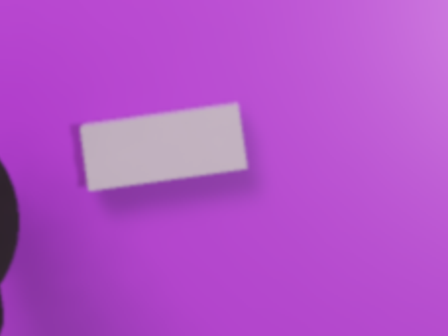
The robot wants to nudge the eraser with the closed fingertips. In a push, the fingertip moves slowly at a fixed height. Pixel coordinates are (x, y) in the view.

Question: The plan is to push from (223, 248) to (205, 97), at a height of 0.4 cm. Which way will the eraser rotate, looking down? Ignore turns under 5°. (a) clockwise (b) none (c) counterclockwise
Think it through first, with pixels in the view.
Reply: In the view, it goes mostly up.
The center of mass is at (164, 145).
The push's line passes right of the center of mass.
Pushing up, right of the center of mass, turns it counterclockwise.
Answer: c
